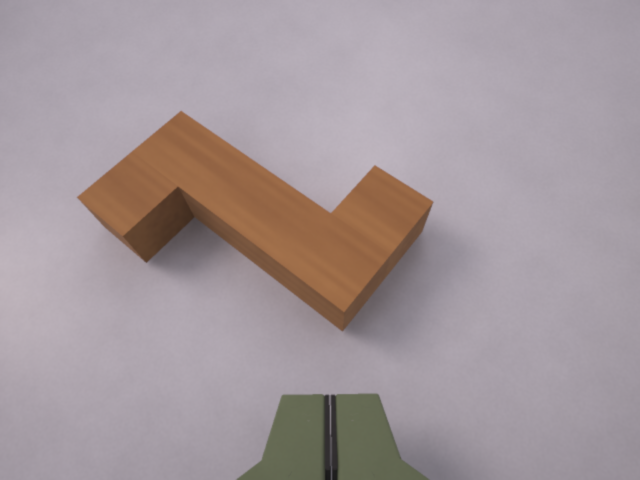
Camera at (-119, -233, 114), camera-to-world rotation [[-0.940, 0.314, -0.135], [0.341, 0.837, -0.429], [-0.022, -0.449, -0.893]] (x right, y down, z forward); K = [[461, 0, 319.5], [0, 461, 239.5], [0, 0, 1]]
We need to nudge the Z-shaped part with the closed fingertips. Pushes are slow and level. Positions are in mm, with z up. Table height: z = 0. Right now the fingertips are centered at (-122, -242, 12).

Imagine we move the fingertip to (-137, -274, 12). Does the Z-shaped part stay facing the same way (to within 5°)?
No
